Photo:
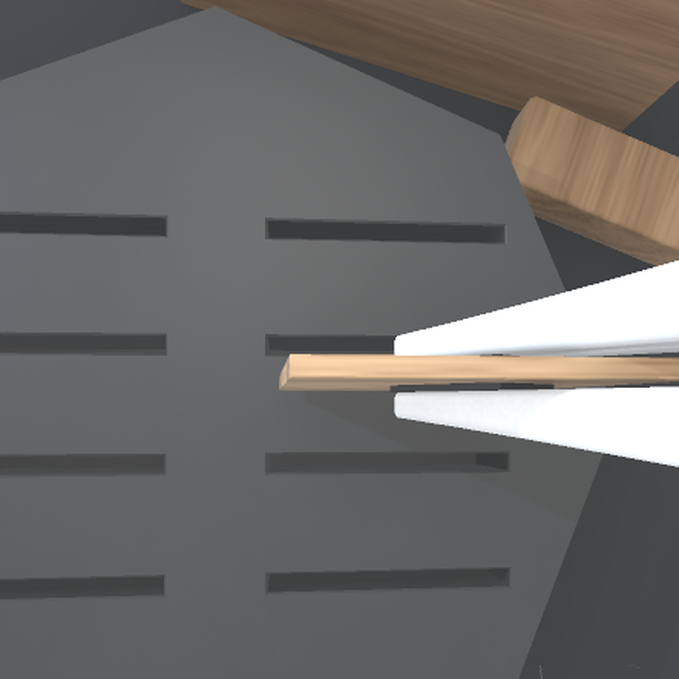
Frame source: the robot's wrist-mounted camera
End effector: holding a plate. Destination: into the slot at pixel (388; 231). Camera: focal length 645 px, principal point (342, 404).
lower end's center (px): (400, 383)
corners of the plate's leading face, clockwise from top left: (279, 376), (517, 378), (517, 390), (279, 389)
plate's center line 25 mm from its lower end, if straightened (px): (422, 374)
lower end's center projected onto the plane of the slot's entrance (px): (398, 384)
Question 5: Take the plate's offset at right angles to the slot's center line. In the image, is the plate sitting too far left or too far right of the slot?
Right
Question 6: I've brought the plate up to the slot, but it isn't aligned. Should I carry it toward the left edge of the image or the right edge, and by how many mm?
The left edge, 2 mm
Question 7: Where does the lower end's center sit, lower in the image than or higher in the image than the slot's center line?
lower
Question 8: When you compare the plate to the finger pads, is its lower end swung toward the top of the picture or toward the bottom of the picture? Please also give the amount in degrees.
0°
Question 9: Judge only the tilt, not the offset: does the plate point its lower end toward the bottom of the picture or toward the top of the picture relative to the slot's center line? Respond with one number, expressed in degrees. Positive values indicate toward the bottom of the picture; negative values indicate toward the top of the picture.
-2
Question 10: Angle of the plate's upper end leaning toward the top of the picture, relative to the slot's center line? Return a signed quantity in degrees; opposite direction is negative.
-2
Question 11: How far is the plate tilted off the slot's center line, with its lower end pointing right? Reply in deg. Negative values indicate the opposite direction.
-2
